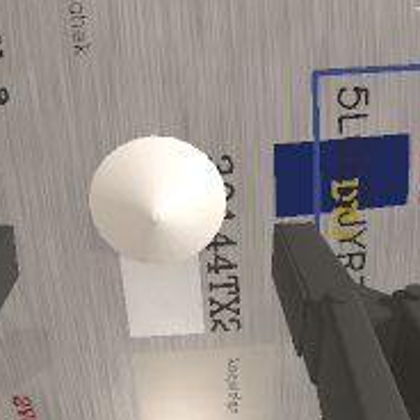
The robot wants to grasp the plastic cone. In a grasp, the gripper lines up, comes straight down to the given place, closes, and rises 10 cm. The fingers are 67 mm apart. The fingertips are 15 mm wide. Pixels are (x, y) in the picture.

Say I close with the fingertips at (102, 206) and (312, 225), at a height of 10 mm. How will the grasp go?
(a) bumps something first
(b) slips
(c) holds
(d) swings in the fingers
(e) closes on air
b
